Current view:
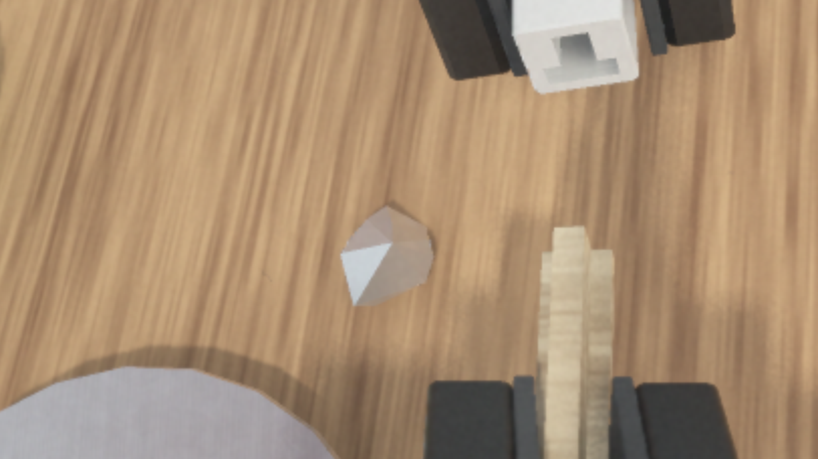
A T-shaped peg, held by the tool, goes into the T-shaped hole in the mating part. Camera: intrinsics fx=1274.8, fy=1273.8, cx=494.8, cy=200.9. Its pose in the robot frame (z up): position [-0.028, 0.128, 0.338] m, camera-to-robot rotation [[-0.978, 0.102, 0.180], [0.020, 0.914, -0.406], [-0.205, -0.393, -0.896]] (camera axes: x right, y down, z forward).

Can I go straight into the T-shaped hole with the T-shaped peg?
No. Tilt the T-shaped peg's tail end 3° right, pivoting on its tip. Roll it 3° counterclockwise, as seen from its tail end. Move the T-shaped peg 1 mm right and 1 mm to the near side. Then slide it straight in.
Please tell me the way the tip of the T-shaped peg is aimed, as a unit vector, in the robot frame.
[-0.06, -0.99, -0.12]
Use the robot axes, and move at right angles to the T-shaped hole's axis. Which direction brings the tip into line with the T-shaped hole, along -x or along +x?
-x
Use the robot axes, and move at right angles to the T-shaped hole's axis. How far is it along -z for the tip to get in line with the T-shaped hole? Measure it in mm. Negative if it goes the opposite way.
-1
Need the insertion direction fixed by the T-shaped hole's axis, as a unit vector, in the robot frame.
[0.00, -0.99, -0.12]
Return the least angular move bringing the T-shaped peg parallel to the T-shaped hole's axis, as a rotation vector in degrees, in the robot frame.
[0, 0, 3]
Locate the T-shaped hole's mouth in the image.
(577, 57)
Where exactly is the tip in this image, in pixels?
(574, 242)
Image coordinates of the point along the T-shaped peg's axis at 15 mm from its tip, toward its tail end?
(570, 359)
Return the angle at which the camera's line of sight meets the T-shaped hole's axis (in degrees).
53
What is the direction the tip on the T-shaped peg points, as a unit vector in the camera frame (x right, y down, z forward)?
[0.06, -0.87, 0.50]
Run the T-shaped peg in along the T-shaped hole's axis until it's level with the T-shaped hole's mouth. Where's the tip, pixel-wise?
(568, 64)
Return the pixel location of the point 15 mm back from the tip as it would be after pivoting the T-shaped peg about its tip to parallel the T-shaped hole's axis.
(578, 358)
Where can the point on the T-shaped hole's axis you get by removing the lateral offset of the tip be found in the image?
(583, 237)
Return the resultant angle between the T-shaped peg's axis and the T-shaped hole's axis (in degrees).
3
